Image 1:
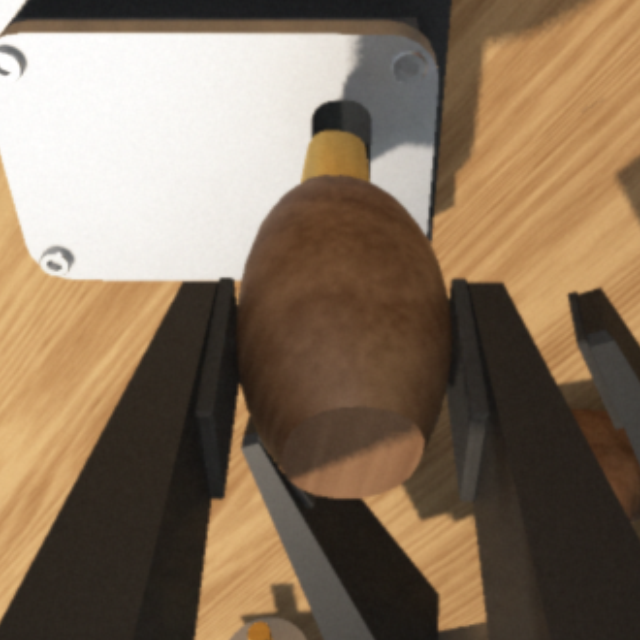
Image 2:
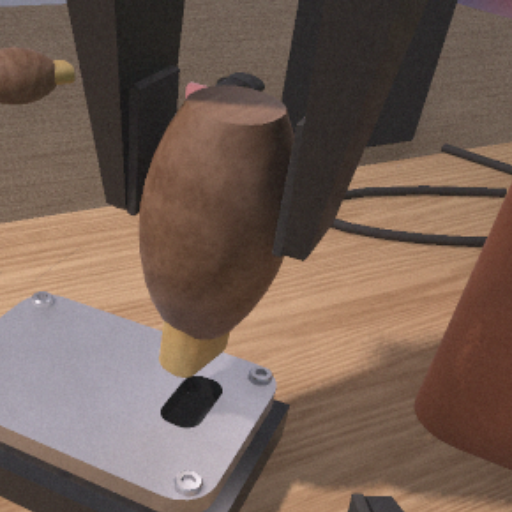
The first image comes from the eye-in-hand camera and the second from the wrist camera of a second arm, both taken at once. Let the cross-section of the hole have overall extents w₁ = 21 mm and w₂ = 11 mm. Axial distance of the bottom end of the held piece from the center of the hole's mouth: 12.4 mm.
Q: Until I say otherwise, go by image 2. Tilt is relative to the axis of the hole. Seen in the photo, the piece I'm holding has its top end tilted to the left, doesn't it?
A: No
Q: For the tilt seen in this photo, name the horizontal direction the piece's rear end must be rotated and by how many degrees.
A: Left, 3°
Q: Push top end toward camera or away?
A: away
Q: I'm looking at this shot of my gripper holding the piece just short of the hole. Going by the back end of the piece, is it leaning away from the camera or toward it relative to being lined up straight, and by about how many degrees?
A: Toward the camera, 3°
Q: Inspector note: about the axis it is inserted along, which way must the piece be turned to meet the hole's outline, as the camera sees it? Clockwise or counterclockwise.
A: counterclockwise
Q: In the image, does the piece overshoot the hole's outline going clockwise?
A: Yes.
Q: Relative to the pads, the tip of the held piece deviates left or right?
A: Left
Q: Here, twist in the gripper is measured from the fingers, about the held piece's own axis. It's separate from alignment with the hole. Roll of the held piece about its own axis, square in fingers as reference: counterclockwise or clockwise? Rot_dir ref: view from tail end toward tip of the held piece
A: Clockwise
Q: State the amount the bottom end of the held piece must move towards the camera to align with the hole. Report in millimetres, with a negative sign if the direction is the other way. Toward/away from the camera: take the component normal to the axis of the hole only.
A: 2.8
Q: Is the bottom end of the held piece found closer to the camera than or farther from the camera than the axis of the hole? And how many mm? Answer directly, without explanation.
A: Farther, 2.8 mm
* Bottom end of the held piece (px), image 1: [329, 176]
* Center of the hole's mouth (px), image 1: [341, 150]
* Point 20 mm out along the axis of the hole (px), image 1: [340, 213]
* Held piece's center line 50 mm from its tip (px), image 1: [348, 406]
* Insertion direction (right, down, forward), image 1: [0.01, -0.59, 0.81]
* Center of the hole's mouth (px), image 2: [192, 400]
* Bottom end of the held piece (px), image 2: [193, 354]
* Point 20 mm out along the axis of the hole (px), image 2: [199, 335]
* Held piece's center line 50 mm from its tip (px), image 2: [229, 146]
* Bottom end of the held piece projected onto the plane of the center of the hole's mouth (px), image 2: [188, 393]
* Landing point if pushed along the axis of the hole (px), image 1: [330, 139]
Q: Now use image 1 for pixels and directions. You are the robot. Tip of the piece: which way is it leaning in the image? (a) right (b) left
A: b
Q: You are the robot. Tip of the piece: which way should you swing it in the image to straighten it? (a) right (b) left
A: a
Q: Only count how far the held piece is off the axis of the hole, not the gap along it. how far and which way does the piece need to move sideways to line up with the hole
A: 2.0 mm right
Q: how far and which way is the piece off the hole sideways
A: 2.0 mm left
